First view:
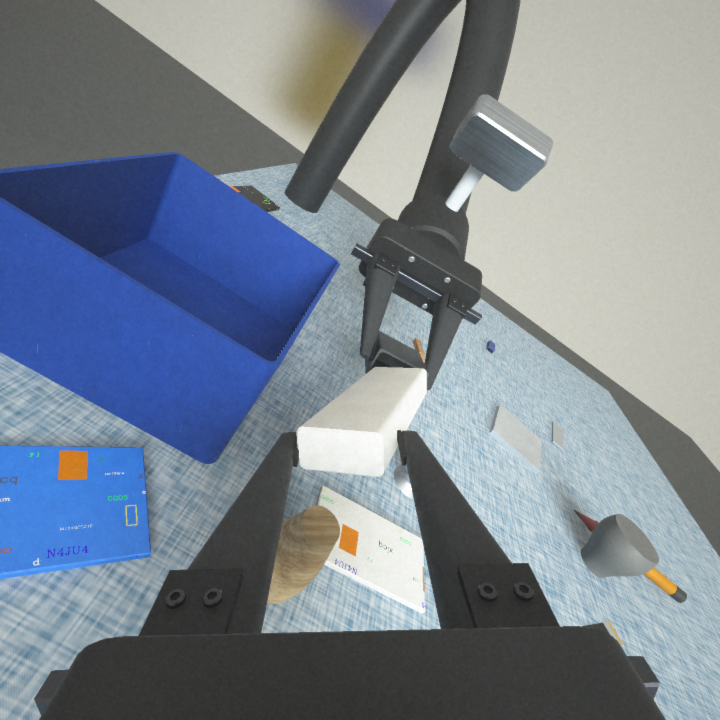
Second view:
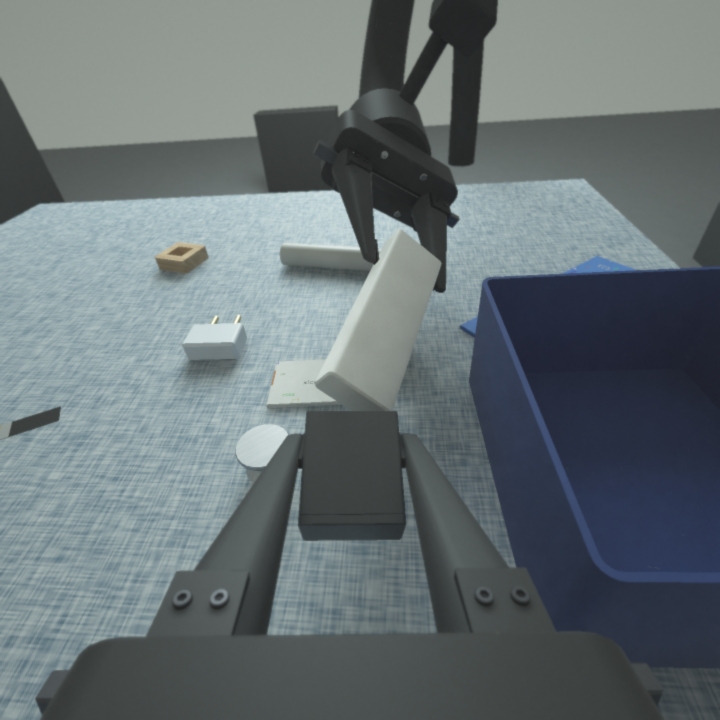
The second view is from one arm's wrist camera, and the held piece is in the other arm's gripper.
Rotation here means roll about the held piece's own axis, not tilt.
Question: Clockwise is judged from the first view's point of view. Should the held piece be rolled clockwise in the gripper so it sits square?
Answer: yes
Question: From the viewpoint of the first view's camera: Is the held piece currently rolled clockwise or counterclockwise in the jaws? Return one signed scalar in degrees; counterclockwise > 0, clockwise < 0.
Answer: 2
